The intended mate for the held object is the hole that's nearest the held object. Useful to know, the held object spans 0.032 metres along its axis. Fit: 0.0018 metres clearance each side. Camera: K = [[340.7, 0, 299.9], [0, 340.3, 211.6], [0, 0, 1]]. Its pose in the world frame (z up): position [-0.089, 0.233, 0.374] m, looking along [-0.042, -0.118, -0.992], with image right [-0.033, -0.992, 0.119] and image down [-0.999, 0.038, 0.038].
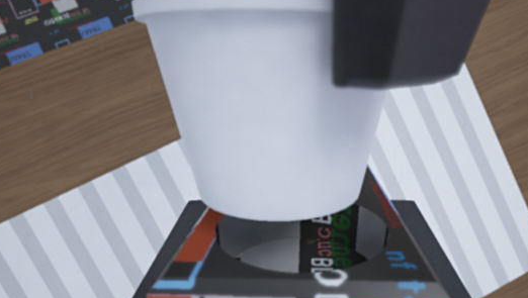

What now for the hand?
Shift the held object 5 mm to the right and 2 mm nearer to the camera. Then push it straight in.
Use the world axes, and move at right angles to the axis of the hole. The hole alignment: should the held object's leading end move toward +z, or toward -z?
+z
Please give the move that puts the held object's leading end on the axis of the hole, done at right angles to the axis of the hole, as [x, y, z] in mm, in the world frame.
[-0.9, -4.4, 2.3]
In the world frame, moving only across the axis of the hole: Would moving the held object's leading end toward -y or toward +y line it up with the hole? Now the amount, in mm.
-y, 4 mm
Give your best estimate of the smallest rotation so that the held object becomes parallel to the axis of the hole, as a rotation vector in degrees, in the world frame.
[0, 1, 0]
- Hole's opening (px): (301, 225)
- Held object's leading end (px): (280, 186)
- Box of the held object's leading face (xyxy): [199, 164, 359, 220]
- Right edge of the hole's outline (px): (386, 225)
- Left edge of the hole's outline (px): (216, 225)
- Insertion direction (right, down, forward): [-0.01, 0.92, 0.40]
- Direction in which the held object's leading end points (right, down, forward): [-0.01, 0.91, 0.41]
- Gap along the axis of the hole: 8 mm
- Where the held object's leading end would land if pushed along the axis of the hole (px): (280, 221)
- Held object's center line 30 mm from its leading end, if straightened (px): (278, 26)
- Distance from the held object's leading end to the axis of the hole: 5 mm
